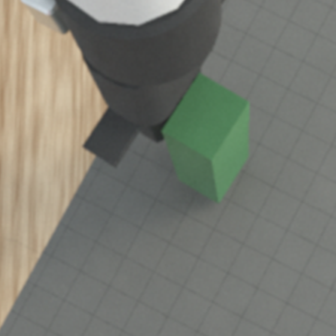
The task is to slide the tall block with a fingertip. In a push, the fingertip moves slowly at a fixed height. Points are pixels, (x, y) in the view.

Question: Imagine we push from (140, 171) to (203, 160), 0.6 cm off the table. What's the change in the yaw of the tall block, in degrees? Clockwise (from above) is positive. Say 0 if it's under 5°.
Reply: 0
